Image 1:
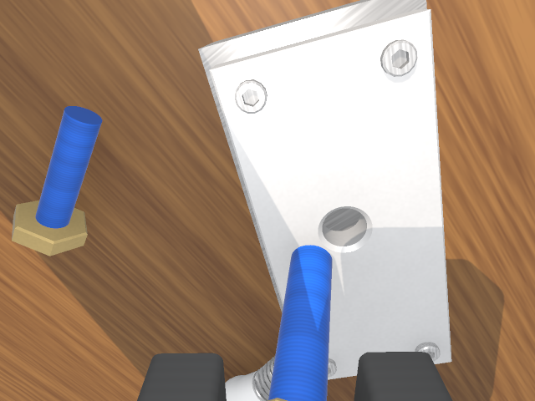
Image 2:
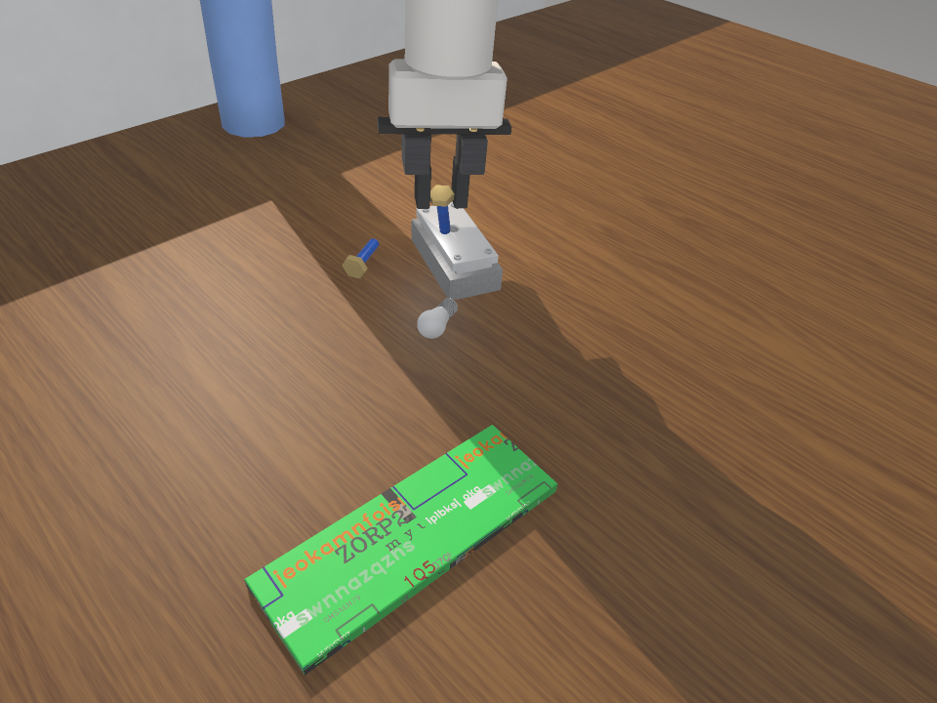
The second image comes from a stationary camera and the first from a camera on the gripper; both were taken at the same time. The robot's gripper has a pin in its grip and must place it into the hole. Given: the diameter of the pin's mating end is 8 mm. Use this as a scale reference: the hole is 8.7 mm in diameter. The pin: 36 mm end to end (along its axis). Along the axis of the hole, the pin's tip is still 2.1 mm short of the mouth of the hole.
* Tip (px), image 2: [445, 230]
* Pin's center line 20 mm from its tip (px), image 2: [442, 210]
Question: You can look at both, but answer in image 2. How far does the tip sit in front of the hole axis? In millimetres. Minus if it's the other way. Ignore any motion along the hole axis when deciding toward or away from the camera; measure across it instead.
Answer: 6.4
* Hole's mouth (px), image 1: [345, 230]
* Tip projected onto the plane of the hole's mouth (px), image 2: [445, 232]
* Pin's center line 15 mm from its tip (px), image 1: [304, 326]
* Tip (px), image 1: [311, 259]
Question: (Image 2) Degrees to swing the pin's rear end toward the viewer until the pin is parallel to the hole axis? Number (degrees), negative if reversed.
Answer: -12
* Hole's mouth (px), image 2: [452, 228]
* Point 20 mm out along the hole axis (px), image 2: [453, 204]
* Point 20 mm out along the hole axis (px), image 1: [366, 302]
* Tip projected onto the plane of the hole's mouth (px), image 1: [310, 253]
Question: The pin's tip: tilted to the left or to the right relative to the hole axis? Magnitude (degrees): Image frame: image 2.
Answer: 6 deg right
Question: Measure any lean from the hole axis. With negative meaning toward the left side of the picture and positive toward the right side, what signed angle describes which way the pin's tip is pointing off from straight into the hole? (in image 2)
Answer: +6°
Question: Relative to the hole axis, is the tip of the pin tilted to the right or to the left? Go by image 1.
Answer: Right
